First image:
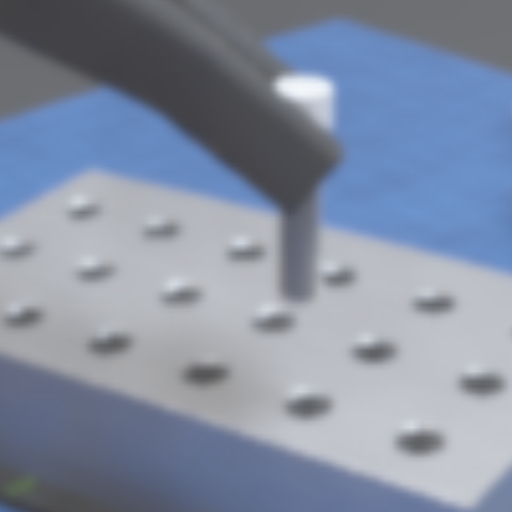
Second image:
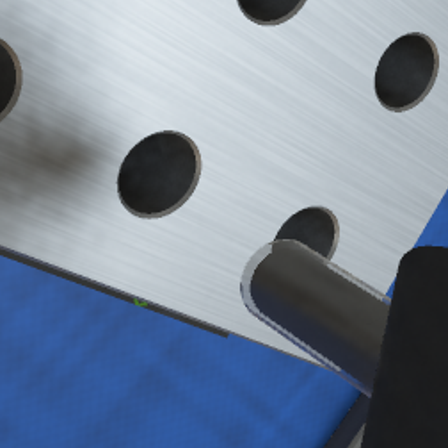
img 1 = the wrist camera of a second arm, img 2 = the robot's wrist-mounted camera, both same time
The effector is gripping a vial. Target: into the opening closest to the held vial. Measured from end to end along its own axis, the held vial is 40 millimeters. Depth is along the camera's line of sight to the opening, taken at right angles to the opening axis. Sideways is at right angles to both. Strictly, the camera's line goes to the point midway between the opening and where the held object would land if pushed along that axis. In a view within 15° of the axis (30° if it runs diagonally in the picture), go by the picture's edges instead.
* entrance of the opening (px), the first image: (307,404)
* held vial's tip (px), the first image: (298,298)
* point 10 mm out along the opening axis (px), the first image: (306,358)
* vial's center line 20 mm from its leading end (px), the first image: (300,195)
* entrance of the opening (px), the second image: (160,175)
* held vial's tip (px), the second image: (272,275)
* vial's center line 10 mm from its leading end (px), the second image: (338,319)
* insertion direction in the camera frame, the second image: [-0.66, -0.39, 0.64]
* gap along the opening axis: 22.9 mm
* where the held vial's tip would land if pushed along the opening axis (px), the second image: (149,183)
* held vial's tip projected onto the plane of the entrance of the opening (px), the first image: (301,407)

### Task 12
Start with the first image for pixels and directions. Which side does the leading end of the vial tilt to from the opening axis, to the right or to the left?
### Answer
left

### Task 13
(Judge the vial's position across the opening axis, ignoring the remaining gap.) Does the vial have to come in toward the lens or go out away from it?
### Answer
out

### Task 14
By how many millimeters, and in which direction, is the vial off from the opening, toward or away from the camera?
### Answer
0.8 mm toward the camera

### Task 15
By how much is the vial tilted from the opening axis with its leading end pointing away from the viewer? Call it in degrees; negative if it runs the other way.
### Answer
-1.5

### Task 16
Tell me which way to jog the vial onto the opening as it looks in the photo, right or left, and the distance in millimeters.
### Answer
Right, 1.2 millimeters

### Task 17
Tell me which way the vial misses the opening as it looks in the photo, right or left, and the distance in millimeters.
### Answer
Left, 1.2 millimeters

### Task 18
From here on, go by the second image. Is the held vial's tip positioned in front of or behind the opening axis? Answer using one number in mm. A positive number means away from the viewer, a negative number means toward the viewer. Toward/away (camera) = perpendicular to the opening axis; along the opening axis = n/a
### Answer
-0.4
